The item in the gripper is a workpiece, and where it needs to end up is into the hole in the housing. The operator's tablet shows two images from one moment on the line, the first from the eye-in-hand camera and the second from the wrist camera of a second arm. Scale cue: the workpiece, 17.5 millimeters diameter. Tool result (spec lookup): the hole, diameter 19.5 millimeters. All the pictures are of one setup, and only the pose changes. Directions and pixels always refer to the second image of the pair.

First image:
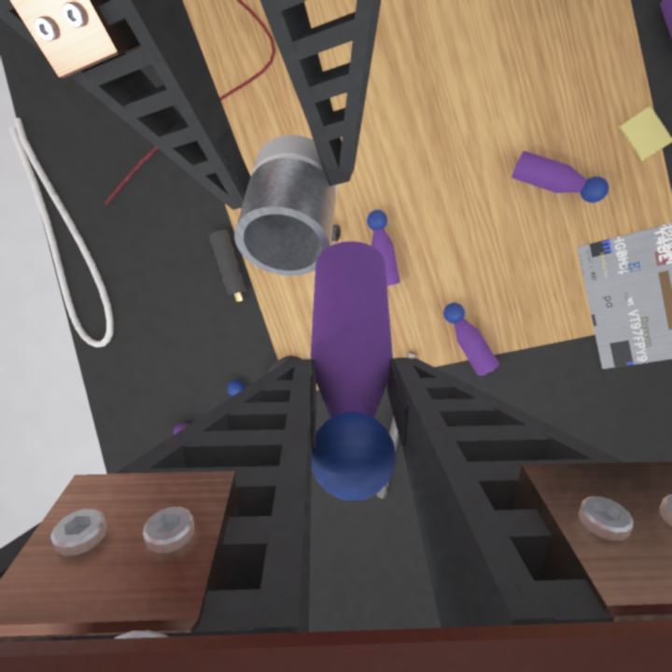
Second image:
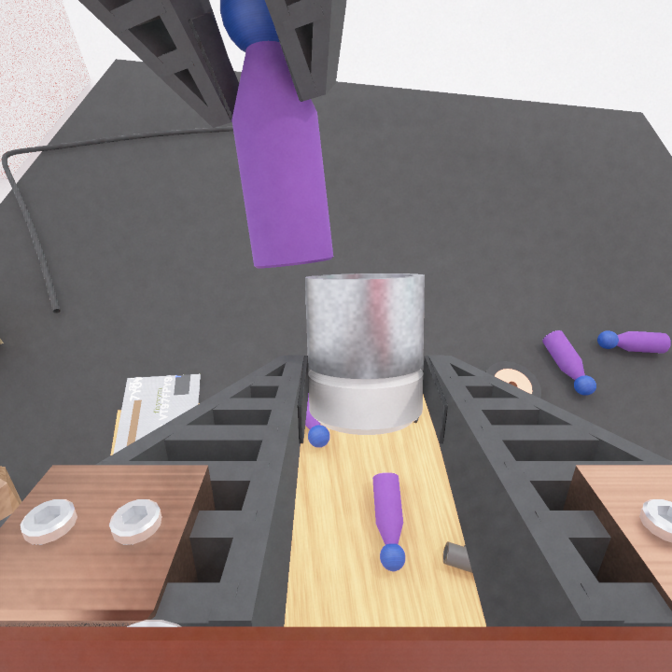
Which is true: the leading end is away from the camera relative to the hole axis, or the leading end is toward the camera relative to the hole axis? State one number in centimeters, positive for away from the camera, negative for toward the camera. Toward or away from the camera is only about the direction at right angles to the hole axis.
0.97
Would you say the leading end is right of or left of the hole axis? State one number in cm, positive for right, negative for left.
-1.46
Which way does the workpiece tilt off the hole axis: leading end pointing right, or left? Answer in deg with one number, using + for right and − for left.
5.3
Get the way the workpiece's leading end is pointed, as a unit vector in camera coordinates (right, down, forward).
[0.11, 0.97, 0.22]

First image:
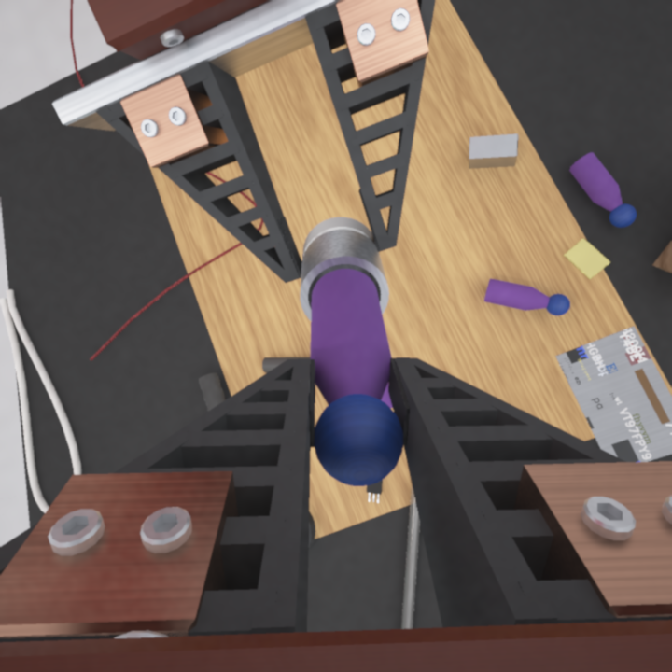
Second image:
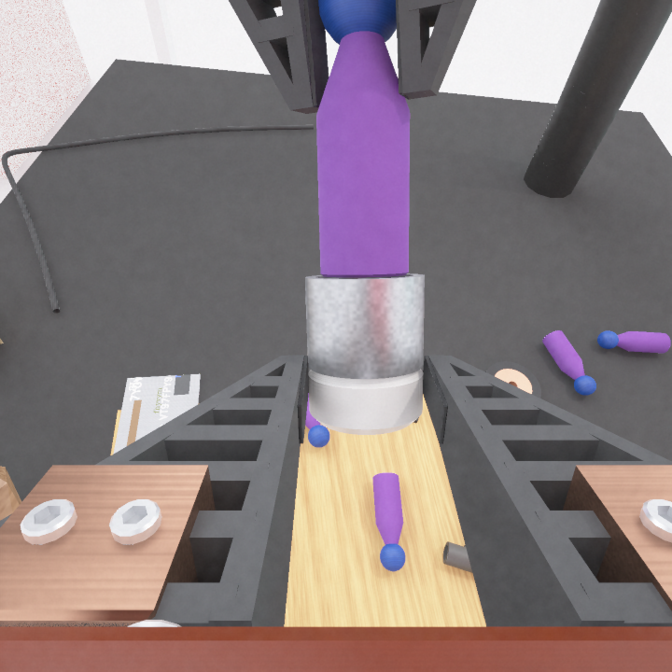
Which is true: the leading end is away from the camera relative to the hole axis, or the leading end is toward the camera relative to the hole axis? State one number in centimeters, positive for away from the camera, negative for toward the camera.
0.00
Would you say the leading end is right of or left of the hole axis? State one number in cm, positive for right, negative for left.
0.00
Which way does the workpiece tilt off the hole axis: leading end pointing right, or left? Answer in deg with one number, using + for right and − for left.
0.0
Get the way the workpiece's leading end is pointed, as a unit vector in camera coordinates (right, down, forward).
[0.02, 0.98, 0.18]

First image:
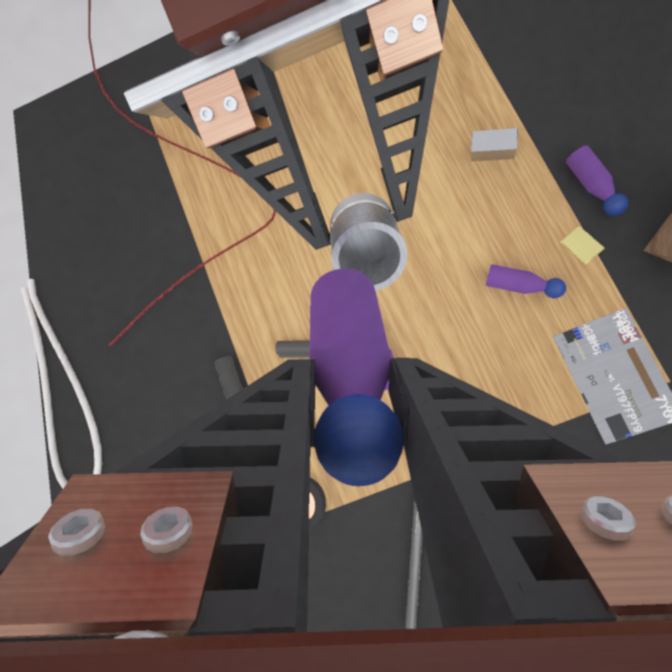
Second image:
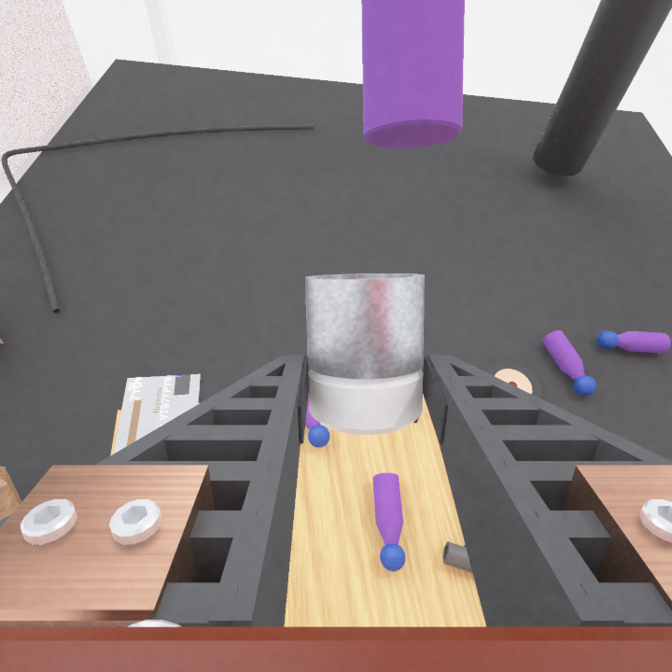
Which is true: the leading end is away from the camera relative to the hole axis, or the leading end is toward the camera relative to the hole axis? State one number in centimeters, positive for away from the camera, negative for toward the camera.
-0.28
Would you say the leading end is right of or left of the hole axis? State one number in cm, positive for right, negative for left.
0.90
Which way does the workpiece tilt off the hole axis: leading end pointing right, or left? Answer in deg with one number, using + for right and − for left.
0.4
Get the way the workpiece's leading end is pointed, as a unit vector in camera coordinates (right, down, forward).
[0.03, 0.98, 0.18]

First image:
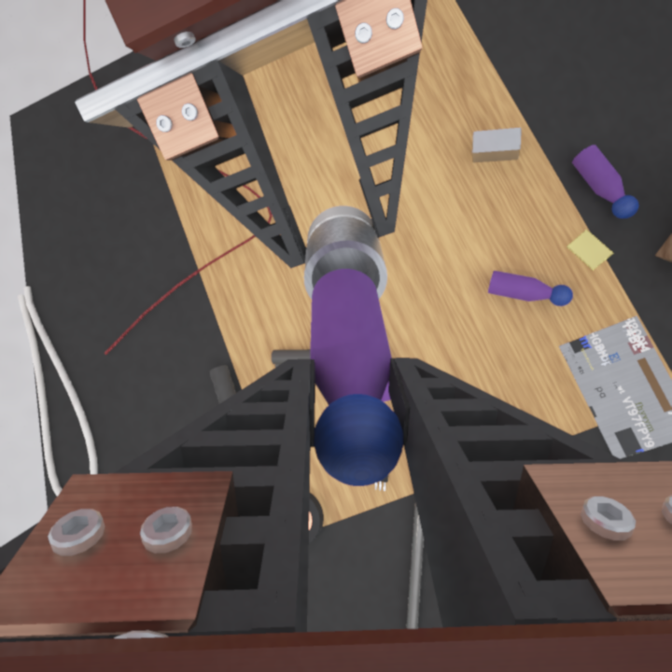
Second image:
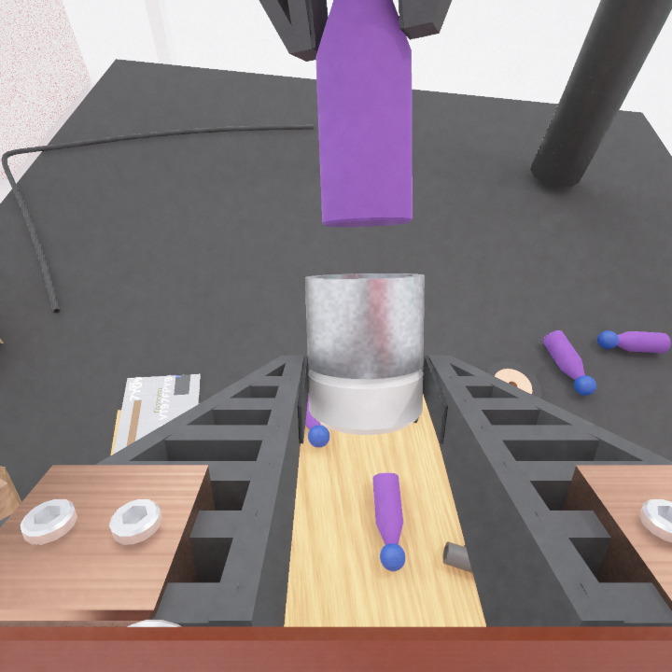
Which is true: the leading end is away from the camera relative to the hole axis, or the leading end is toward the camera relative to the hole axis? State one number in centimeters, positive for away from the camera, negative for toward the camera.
-0.02
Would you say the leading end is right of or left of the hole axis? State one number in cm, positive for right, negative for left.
0.06
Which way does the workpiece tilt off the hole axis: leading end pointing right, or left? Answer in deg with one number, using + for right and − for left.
0.8
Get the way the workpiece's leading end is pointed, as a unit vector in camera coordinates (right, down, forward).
[0.04, 0.98, 0.18]

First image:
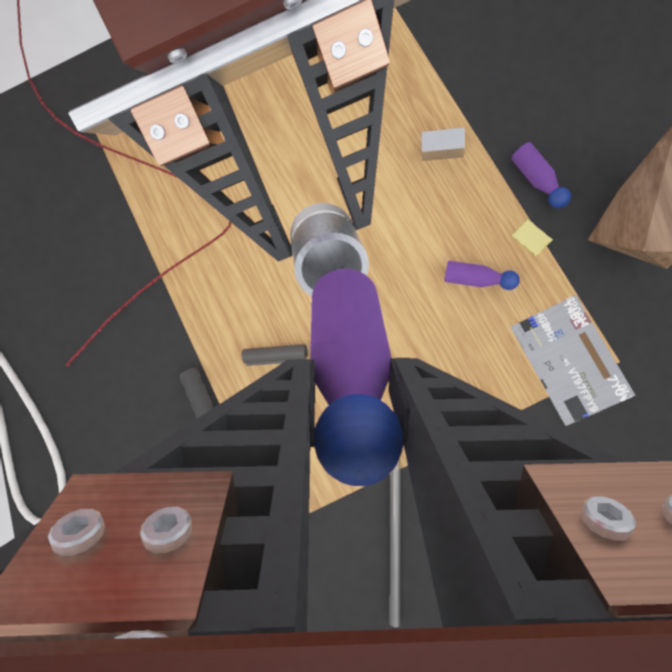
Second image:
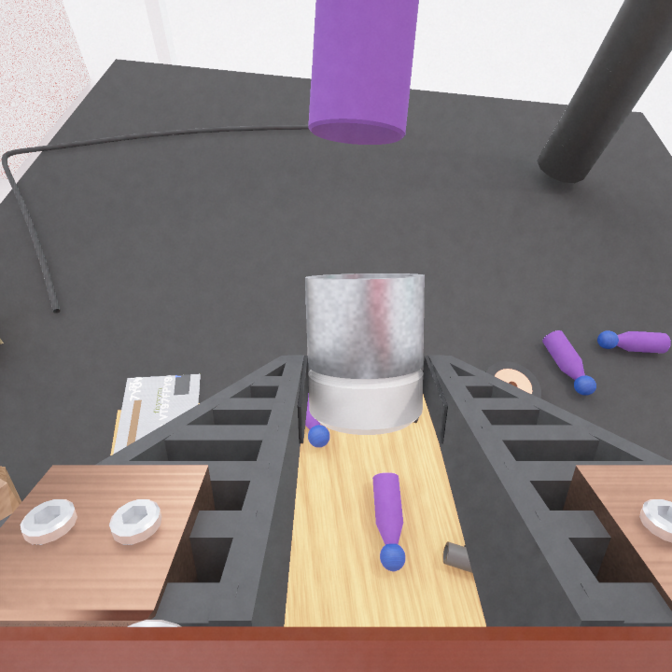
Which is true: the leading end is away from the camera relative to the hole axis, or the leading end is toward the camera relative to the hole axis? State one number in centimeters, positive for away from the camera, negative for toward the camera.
-0.39
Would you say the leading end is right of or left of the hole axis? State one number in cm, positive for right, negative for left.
-0.12
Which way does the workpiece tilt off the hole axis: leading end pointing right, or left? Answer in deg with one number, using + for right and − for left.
-5.7
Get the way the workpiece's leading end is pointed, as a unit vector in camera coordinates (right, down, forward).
[-0.08, 0.97, 0.22]
